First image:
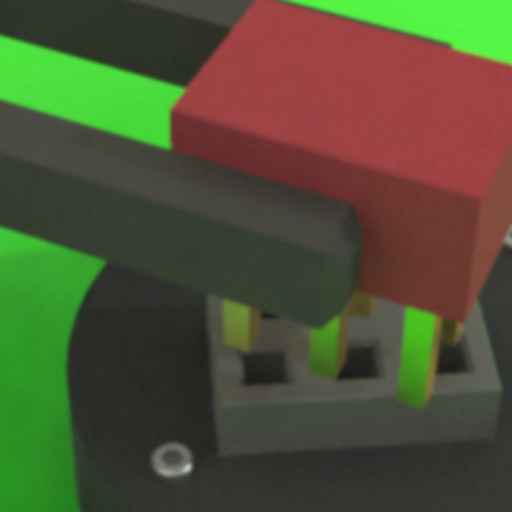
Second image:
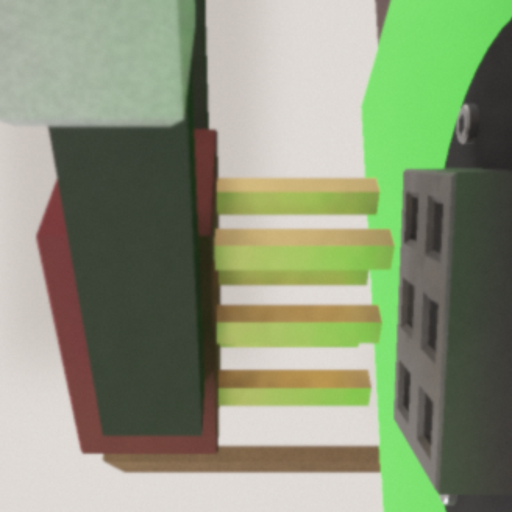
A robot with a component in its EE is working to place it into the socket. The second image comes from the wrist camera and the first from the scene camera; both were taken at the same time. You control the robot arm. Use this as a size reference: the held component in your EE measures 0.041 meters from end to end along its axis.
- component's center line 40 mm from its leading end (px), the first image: (361, 93)
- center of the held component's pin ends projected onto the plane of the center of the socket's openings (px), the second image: (407, 294)
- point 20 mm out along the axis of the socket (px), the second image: (263, 316)
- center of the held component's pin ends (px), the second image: (372, 294)
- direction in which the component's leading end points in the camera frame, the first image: [-0.03, 0.76, 0.65]
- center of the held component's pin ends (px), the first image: (344, 335)
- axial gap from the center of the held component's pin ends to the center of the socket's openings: 4.8 mm
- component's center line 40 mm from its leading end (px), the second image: (81, 294)

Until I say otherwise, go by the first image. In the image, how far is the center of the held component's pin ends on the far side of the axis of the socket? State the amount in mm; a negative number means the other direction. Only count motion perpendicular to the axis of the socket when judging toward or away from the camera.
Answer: -6.4
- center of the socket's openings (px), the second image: (417, 316)
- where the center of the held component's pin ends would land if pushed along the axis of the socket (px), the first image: (342, 361)
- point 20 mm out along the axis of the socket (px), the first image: (357, 217)
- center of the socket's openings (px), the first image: (349, 327)

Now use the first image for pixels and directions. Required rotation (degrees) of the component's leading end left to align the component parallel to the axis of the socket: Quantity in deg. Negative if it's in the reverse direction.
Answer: 0

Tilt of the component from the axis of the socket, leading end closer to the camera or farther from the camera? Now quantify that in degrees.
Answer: 0°
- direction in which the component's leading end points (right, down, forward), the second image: [1.00, 0.00, 0.00]

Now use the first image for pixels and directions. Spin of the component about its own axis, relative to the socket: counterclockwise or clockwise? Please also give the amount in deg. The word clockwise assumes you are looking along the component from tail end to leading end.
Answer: clockwise, 29°

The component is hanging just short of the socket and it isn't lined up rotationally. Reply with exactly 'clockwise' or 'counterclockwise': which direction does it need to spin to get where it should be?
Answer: counterclockwise

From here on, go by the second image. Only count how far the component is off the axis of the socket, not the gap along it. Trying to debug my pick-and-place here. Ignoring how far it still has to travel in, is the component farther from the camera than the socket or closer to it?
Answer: Farther
